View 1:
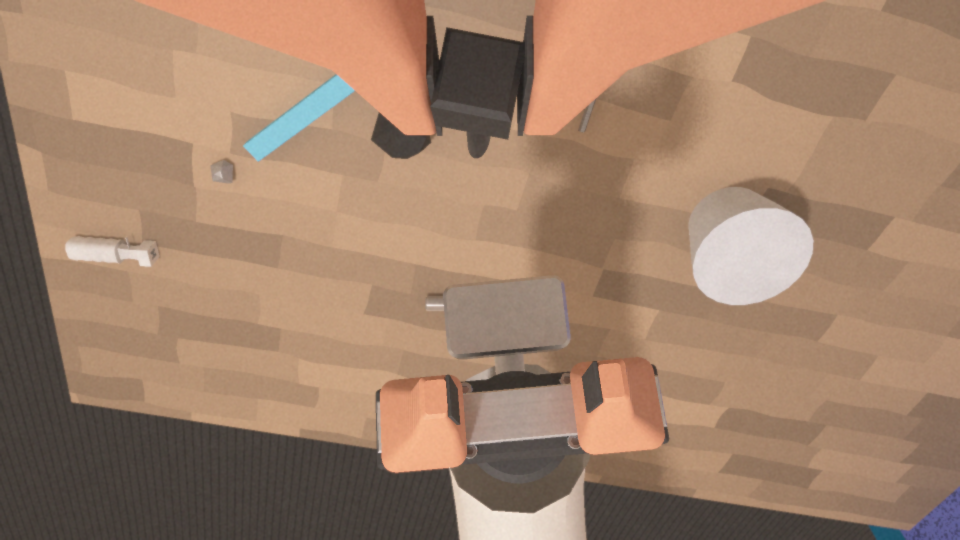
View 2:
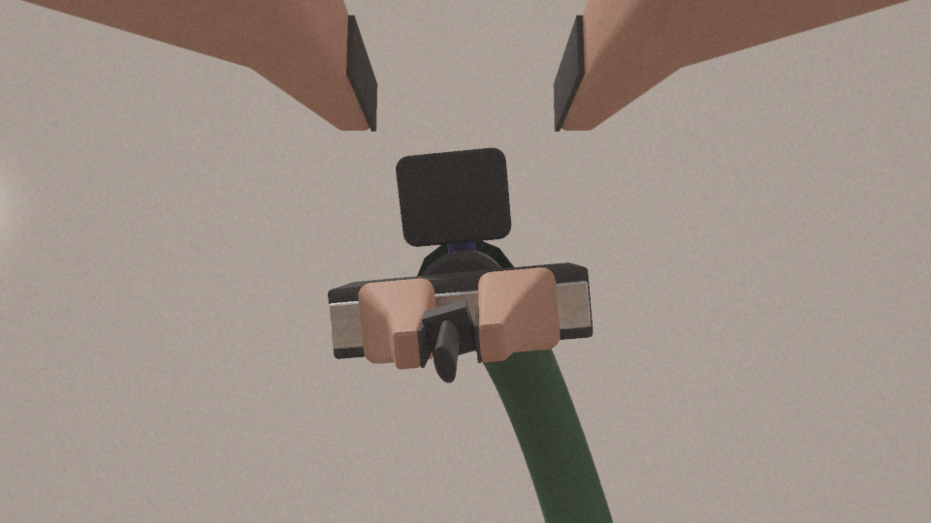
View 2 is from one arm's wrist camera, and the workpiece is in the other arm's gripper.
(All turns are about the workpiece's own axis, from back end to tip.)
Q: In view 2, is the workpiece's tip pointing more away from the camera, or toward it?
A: Toward
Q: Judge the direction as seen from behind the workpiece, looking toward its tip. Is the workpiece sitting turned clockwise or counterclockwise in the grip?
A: Clockwise
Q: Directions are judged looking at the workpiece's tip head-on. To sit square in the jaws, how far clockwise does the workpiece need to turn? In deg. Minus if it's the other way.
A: 11.1
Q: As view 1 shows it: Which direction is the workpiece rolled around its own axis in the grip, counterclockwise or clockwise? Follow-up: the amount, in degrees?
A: Clockwise, 11.1°
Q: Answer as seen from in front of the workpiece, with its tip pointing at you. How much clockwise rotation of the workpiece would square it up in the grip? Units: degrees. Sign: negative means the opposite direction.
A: 11.1
